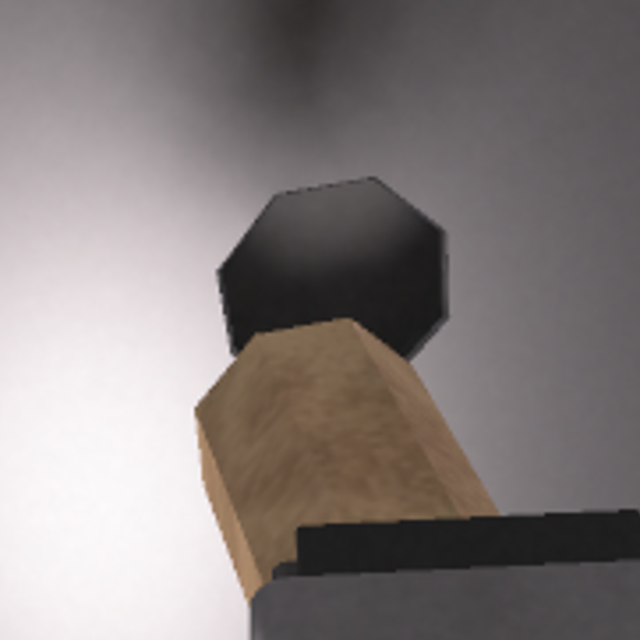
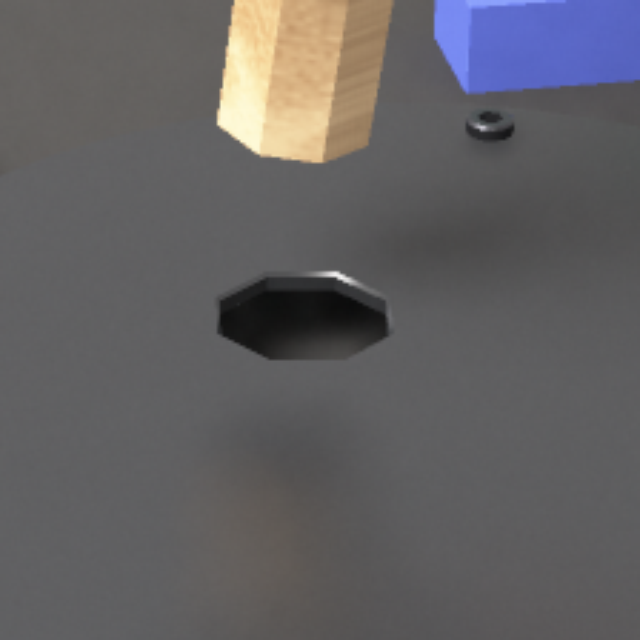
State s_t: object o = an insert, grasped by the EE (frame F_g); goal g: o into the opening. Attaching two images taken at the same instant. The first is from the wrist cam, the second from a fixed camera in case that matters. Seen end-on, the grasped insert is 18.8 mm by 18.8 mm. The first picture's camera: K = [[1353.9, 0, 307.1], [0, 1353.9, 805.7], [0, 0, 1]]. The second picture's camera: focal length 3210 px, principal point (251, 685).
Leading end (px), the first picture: (306, 426)
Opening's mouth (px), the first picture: (336, 295)
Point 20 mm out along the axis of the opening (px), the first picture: (368, 418)
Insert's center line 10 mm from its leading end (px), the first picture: (340, 497)
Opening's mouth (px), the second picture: (304, 315)
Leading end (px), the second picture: (294, 118)
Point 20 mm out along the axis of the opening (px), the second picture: (308, 174)
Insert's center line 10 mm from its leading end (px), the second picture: (305, 48)
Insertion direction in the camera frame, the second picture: [-0.01, 0.80, 0.60]
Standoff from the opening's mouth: 24 mm
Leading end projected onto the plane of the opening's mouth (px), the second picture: (290, 289)
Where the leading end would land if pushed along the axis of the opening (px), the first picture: (273, 272)

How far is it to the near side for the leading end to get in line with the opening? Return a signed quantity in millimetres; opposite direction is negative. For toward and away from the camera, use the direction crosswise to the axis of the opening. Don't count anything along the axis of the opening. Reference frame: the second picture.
6

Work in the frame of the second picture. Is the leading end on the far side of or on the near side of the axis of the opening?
Far side

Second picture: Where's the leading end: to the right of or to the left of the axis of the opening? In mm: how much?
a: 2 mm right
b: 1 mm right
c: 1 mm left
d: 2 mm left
d

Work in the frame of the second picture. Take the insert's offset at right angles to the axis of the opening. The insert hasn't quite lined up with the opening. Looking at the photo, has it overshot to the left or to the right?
It has overshot to the left.

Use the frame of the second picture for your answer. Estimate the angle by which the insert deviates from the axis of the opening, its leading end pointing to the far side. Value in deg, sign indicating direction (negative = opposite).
5

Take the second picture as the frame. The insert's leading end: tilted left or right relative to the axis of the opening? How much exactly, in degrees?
6° left

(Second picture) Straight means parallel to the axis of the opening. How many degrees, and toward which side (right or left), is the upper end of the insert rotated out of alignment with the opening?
6° to the right

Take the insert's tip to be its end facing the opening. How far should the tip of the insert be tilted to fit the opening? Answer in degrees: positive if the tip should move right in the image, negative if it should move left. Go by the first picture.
+8°

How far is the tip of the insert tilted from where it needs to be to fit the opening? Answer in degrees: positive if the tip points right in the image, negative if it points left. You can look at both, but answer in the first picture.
-8°
